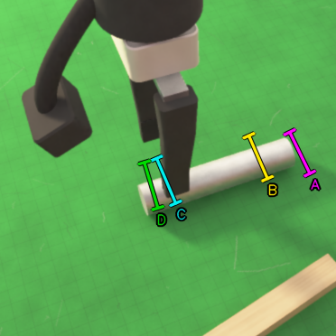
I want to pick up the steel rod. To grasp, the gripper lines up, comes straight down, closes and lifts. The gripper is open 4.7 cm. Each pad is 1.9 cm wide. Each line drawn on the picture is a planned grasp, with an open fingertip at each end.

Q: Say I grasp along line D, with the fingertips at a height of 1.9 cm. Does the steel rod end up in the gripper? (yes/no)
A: no
